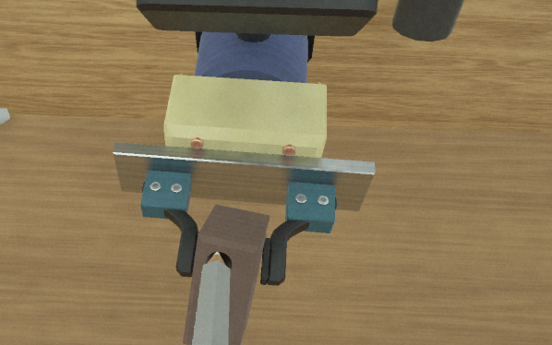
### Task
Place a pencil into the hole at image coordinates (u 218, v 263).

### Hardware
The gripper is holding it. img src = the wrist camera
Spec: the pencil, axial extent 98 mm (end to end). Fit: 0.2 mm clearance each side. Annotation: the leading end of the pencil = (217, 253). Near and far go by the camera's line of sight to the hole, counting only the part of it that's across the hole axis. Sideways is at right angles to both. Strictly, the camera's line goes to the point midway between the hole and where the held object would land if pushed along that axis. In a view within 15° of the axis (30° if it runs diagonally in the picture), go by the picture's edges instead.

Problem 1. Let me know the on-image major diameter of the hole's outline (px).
27 px
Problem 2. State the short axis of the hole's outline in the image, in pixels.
23 px
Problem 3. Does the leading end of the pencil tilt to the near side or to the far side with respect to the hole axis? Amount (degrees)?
Far side, 4 degrees
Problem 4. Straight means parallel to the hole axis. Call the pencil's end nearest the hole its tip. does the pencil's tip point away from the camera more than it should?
yes
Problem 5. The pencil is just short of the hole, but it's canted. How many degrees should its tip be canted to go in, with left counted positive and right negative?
-8°
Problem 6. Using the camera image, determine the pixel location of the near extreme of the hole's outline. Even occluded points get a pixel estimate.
(223, 253)
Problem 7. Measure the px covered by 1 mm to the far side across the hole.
2.8
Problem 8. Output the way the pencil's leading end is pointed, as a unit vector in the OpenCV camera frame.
[0.08, -0.44, 0.90]
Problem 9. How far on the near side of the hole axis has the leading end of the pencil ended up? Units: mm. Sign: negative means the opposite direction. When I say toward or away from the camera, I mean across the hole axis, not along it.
12.2
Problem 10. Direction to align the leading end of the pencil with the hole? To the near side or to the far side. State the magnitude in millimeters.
Far side, 12.2 mm
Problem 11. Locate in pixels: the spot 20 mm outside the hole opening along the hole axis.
(205, 294)
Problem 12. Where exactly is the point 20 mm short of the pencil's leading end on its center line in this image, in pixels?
(214, 286)
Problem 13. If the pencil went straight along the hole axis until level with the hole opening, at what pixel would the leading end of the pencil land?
(228, 229)
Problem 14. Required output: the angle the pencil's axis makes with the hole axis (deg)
9 degrees
